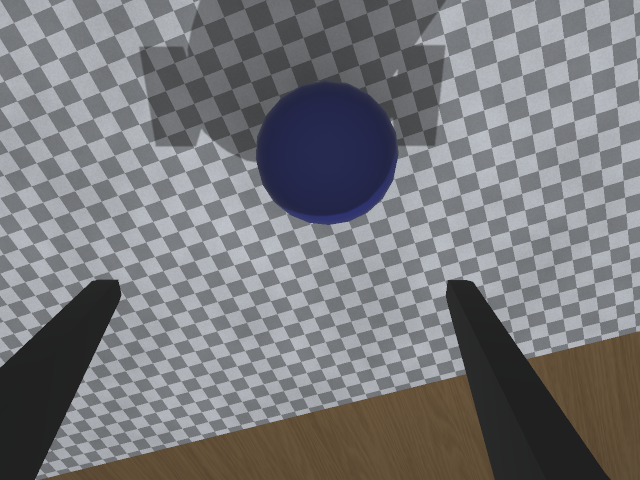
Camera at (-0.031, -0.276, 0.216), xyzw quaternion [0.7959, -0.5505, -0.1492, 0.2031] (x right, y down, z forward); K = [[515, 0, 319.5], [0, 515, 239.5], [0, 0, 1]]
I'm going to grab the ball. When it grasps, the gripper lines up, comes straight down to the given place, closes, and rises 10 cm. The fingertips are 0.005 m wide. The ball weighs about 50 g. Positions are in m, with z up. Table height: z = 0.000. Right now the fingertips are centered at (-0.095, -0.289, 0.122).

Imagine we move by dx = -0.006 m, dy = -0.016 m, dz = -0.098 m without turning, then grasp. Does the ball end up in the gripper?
Yes

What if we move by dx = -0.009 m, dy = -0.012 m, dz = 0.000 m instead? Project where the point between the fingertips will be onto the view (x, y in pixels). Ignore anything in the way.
(318, 330)

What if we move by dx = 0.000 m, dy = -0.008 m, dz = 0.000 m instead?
(317, 298)

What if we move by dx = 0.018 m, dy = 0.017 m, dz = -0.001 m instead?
(229, 191)

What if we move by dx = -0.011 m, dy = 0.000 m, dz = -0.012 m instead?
(272, 294)
